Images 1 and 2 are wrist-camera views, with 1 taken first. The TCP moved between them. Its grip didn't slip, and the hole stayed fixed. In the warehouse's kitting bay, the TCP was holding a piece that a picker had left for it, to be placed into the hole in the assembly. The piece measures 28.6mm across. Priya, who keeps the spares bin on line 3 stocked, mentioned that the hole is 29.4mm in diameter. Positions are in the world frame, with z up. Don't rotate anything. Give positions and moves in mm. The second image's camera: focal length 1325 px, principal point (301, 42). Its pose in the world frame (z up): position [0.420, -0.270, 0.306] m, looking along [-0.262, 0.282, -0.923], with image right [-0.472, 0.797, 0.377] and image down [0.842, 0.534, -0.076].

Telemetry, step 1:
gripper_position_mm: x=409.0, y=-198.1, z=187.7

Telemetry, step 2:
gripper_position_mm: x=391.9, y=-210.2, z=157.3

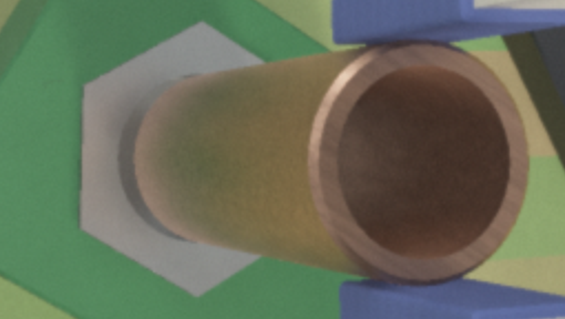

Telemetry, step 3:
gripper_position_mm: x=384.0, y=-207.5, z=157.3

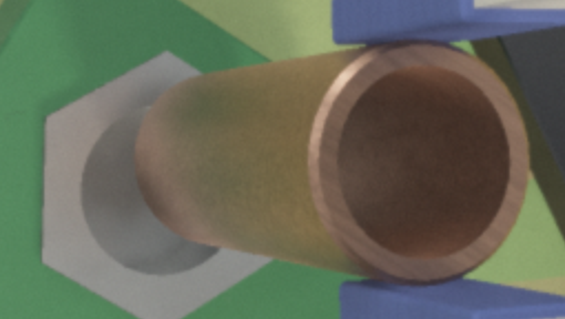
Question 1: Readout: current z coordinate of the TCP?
157.3 mm
